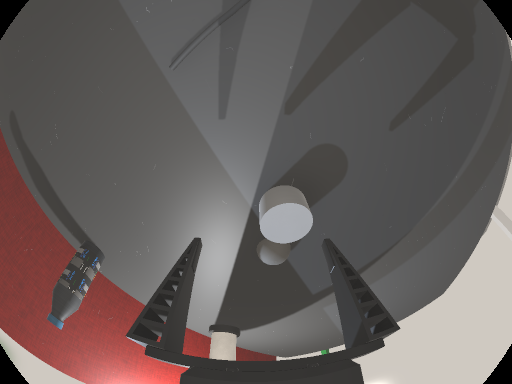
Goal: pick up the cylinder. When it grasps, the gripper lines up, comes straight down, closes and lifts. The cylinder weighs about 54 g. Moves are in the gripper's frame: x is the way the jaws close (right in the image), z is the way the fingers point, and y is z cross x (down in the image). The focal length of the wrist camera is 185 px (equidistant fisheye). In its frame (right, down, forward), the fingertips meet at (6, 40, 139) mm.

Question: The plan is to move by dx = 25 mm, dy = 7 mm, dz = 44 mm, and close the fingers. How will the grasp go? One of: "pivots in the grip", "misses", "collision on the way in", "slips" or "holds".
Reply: holds

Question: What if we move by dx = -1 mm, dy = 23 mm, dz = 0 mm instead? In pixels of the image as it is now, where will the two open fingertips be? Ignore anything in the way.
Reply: (204, 258) and (314, 259)

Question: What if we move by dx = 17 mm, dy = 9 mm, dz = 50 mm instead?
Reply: (229, 212) and (322, 213)
